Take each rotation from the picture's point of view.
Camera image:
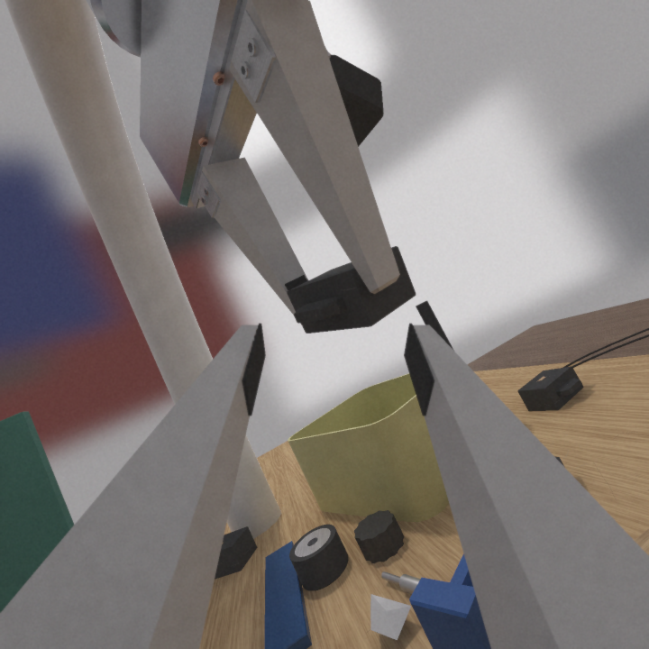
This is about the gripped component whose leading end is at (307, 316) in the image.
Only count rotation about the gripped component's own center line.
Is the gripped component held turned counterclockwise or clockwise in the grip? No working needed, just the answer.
Clockwise

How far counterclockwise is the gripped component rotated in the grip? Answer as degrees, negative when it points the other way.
-11
